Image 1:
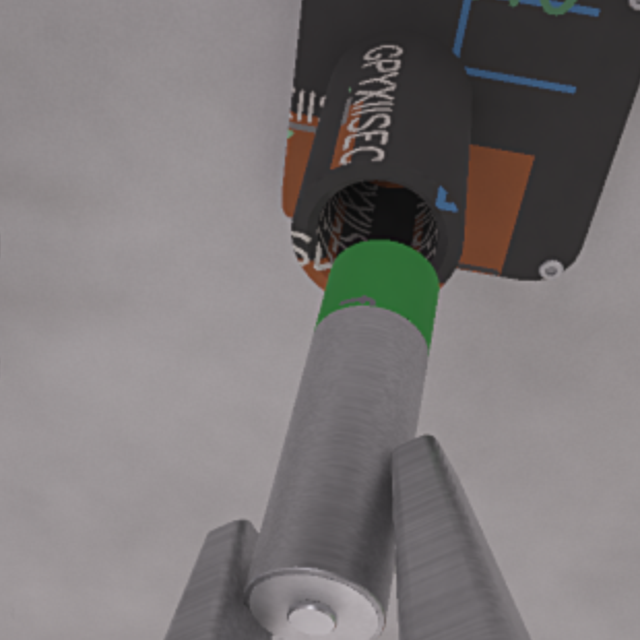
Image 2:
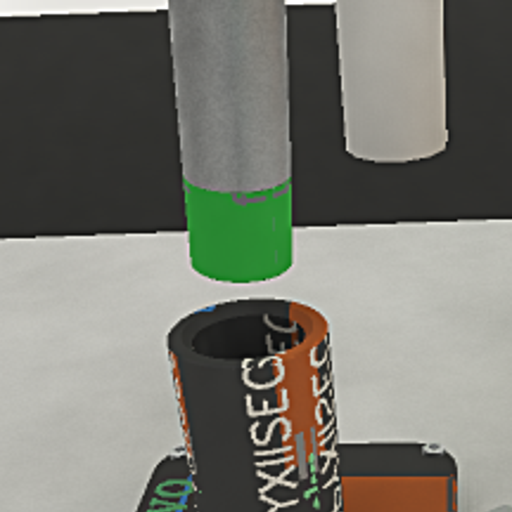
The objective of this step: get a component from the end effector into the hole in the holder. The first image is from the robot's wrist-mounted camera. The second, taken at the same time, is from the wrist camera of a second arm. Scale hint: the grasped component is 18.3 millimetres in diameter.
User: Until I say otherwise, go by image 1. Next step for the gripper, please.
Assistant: Swing the component's rear end 2.3° right and 4.3° closer to the camera, pivoting on its leading end. Move the component 2.4 mm left. Then push it straight in.
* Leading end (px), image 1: (384, 284)
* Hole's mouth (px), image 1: (376, 240)
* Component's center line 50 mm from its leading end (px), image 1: (333, 520)
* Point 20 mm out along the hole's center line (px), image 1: (365, 309)
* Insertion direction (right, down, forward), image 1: [0.12, -0.71, 0.70]
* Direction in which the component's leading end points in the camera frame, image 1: [0.17, -0.75, 0.64]
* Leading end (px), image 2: (242, 262)
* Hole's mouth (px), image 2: (247, 330)
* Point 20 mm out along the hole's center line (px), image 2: (233, 224)
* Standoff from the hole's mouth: 12.1 mm
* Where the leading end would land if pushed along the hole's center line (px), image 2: (250, 324)
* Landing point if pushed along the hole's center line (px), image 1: (390, 243)
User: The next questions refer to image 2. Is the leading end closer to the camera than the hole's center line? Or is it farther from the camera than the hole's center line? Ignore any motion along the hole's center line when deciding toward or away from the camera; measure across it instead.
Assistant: Farther
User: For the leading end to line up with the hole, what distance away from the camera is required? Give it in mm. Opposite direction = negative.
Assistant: -2.3
